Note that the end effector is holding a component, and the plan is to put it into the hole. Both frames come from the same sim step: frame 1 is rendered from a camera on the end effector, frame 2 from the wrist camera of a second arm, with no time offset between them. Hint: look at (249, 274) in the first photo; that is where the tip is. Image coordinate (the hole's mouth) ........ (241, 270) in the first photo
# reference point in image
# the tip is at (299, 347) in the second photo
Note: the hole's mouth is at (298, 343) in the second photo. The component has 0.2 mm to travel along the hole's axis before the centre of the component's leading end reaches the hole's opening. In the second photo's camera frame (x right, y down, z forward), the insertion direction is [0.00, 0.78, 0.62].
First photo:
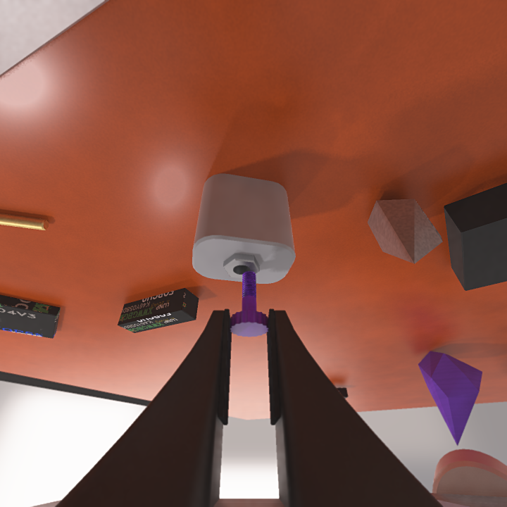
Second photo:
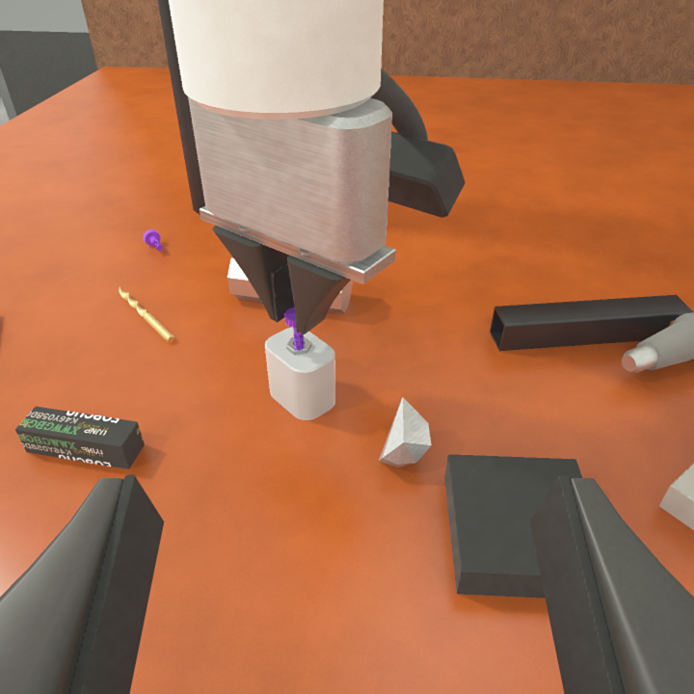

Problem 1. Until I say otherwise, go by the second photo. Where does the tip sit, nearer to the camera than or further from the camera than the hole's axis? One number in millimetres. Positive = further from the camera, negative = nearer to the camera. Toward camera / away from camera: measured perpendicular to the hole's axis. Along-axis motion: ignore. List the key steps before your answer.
The second photo: tip at (299, 347), hole at (298, 343)
The first photo: tip at (249, 274), hole at (241, 270)
Let g be the gap along the axis, d the offset away from the second photo's camera, and s the offset to the right in the second photo
s ≈ 0.1 mm
In the second photo it looks -2.3 mm out along the axis: 0.79 g + 0.62 d = -2.3
In the first photo it looks 1.6 mm out along the axis: 0.83 g - 0.4 d - 0.39 s = 1.6
Solving: g = 0.1 mm, d = -3.9 mm
So: -3.9
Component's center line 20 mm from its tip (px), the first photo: (249, 328)
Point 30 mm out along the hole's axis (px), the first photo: (239, 358)
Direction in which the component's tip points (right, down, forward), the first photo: [0.00, -0.78, 0.62]
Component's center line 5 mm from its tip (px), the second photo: (298, 339)
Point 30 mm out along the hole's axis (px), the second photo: (295, 293)
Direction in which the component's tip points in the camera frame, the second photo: [0.00, 0.78, 0.62]
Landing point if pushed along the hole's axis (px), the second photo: (299, 347)
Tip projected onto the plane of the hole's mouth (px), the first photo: (249, 274)
